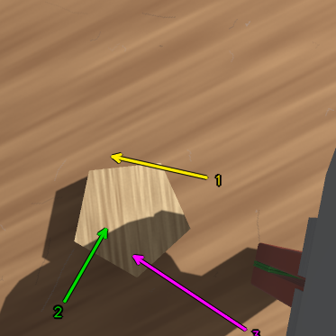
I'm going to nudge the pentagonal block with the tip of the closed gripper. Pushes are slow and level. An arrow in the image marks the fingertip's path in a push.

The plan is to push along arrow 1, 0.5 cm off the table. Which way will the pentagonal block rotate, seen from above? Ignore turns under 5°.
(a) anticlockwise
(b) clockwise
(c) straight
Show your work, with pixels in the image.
The push goes from (206, 177) to (112, 156).
In the image, it goes mostly left.
The center of mass is at (129, 215).
The push's line passes above the center of mass.
Pushing left, above the center of mass, turns it counterclockwise.
Answer: a
